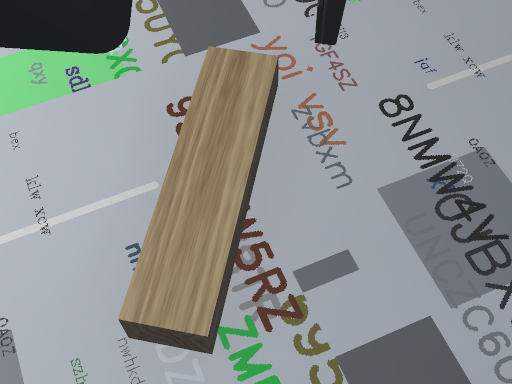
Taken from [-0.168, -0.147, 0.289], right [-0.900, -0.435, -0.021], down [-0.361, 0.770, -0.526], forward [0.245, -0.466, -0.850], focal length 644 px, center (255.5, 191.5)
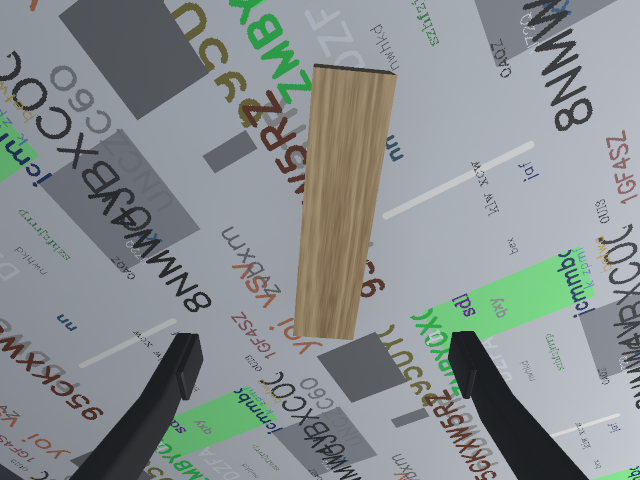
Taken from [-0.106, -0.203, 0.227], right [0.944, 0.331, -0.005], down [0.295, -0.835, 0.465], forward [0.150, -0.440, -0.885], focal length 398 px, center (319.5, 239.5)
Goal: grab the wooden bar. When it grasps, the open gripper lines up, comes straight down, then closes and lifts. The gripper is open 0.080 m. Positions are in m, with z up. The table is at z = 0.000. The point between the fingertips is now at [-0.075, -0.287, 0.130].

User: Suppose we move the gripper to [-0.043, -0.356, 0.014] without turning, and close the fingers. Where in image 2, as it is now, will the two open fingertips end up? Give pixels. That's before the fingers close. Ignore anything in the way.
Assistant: [274, 310] and [394, 309]

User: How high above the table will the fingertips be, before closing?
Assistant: 0.014 m

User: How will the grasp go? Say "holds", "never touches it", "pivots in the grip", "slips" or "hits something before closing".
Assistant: holds

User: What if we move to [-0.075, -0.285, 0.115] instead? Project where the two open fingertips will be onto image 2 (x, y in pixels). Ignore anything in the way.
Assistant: [214, 312] and [440, 310]

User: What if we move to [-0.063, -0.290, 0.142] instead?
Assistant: [229, 391] and [492, 389]

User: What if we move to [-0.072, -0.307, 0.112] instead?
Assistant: [213, 353] and [420, 351]

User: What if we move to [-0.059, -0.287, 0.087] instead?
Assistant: [265, 286] and [455, 284]

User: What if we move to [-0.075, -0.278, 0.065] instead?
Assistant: [243, 233] and [419, 231]

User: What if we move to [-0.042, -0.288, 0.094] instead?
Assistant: [302, 307] and [495, 305]

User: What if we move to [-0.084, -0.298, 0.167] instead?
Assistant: [116, 475] and [439, 474]

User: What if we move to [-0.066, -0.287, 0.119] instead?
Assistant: [235, 331] and [463, 329]
